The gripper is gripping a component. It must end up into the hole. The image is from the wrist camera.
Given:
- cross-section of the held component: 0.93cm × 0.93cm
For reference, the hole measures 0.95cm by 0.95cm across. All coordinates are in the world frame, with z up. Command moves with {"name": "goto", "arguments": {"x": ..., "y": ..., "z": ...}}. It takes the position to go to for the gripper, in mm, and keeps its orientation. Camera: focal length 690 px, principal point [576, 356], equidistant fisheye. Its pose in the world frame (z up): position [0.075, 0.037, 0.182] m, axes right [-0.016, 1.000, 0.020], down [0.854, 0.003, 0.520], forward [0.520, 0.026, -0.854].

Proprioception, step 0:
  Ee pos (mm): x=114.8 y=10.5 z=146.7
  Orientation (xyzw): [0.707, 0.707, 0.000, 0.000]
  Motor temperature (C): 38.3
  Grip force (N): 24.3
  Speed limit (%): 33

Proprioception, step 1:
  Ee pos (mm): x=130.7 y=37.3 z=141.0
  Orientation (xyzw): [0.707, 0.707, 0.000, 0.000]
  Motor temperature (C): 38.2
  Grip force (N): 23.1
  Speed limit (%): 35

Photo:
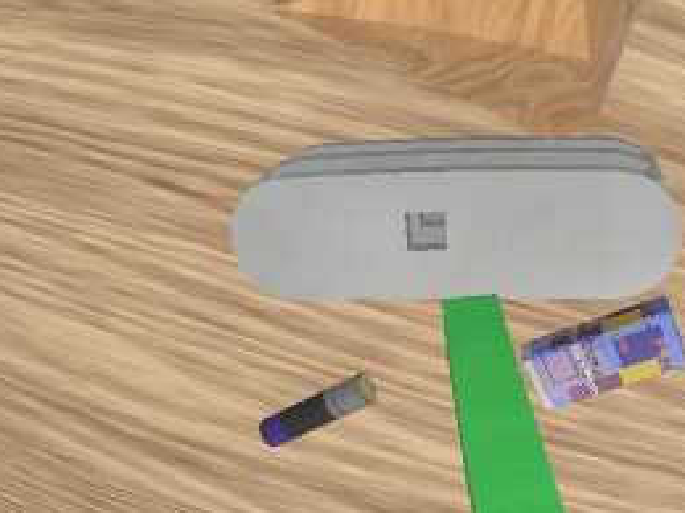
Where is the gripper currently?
x=130.7 y=37.3 z=141.0
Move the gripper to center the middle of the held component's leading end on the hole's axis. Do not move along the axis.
{"name": "goto", "arguments": {"x": 132.2, "y": 21.4, "z": 141.0}}
